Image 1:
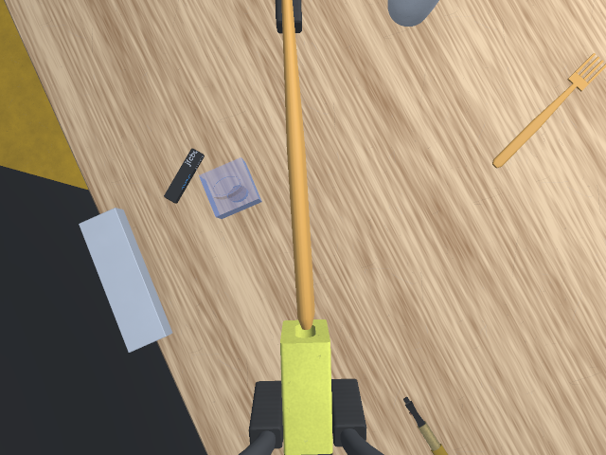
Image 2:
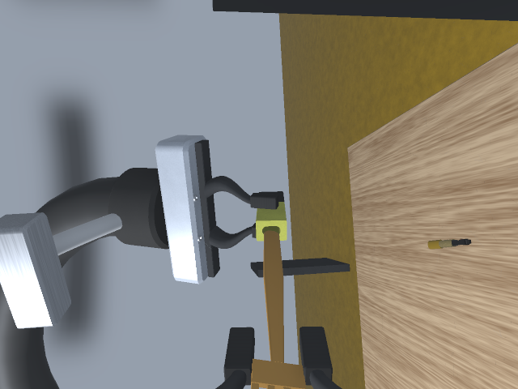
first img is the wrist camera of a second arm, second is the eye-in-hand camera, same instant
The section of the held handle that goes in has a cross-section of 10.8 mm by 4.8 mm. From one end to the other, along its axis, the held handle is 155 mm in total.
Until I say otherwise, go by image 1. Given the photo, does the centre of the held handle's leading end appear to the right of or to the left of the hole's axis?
right
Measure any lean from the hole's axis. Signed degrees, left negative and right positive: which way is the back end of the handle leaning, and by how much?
-2°
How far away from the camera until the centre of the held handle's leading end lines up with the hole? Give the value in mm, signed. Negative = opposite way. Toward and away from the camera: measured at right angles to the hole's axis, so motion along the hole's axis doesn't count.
0.0
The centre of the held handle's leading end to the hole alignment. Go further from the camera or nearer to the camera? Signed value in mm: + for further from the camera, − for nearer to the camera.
0.0
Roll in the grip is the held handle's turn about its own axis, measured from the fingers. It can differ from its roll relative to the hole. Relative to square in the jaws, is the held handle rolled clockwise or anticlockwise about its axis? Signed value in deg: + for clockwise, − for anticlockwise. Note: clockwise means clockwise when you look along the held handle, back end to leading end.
11
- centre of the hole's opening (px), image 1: (304, 330)
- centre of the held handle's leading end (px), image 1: (307, 326)
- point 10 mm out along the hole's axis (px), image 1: (304, 301)
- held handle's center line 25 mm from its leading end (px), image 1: (302, 251)
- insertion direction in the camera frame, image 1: [0.03, 1.00, 0.09]
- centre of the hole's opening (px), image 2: (271, 230)
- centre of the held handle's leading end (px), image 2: (271, 232)
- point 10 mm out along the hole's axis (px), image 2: (271, 237)
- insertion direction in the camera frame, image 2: [0.03, -0.33, 0.94]
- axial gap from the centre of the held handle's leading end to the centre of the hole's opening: 1.3 mm
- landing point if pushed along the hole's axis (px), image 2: (271, 231)
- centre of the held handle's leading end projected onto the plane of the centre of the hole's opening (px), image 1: (307, 330)
